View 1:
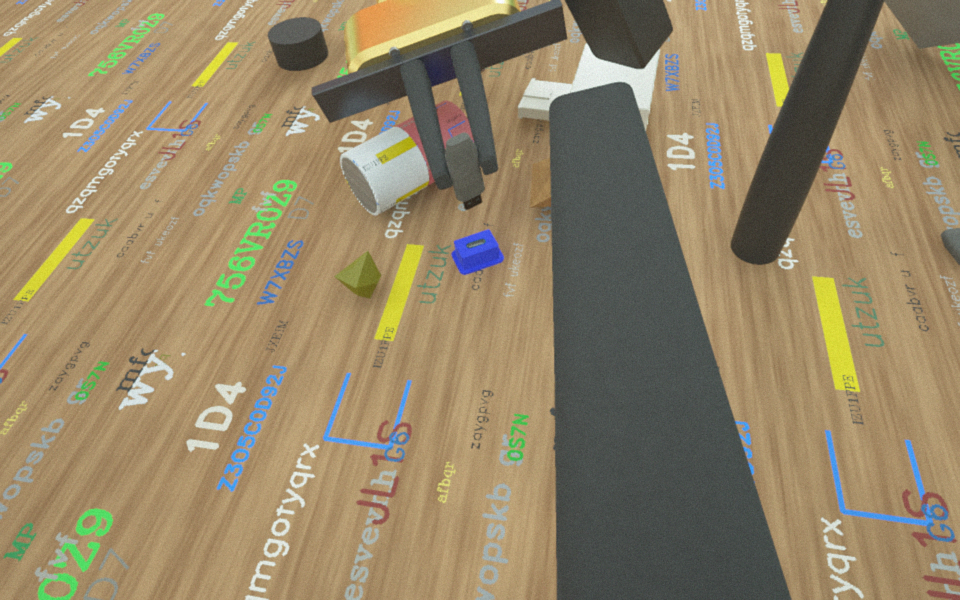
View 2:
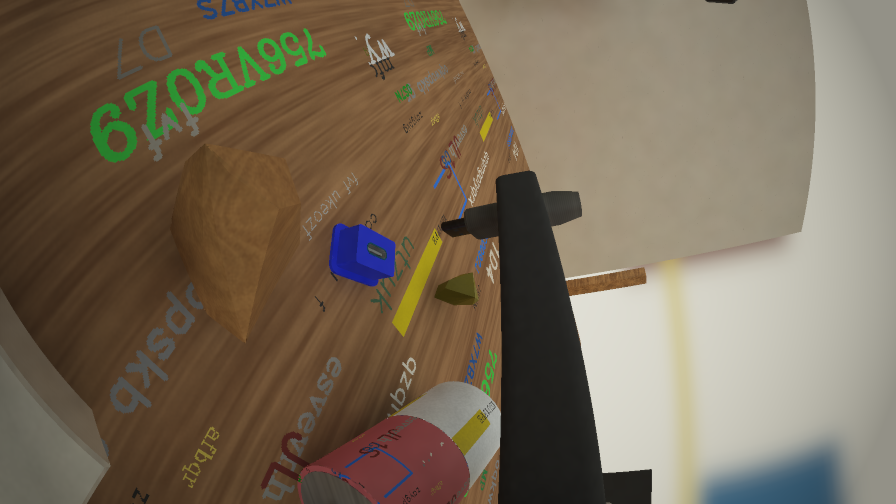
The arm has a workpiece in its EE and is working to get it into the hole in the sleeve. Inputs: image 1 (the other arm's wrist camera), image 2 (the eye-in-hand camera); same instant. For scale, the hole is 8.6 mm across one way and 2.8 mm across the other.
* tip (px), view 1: (473, 205)
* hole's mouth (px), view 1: (476, 243)
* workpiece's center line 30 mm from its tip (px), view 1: (460, 149)
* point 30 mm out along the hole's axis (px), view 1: (469, 192)
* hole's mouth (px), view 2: (377, 251)
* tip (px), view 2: (446, 230)
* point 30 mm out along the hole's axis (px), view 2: (468, 231)
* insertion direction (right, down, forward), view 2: [-0.88, 0.17, 0.44]
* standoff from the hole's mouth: 24.0 mm
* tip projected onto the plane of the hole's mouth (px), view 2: (376, 246)
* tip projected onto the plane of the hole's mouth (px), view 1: (478, 245)
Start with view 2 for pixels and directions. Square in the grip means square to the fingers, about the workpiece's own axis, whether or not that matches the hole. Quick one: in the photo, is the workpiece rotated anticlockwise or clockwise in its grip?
It's rotated anticlockwise in its grip.
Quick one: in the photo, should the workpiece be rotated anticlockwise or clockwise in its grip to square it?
It should be rotated clockwise in its grip.
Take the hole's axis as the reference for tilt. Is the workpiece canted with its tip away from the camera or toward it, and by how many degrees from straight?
Tip toward the camera, 6°
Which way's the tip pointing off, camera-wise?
Toward the camera.
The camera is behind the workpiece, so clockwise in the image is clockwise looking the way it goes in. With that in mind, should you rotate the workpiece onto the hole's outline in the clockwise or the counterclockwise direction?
Rotate it in the clockwise direction.
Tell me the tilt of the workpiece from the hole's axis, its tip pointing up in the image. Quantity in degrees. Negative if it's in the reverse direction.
1
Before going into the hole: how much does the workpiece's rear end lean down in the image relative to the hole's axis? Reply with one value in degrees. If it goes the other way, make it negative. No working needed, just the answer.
1
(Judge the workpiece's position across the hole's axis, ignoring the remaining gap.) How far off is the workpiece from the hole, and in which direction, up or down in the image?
1.4 mm up
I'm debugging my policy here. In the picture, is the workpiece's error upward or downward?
Upward
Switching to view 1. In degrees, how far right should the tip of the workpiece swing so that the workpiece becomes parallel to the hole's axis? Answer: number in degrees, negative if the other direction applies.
-5
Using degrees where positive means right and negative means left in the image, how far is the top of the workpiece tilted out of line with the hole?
-5°
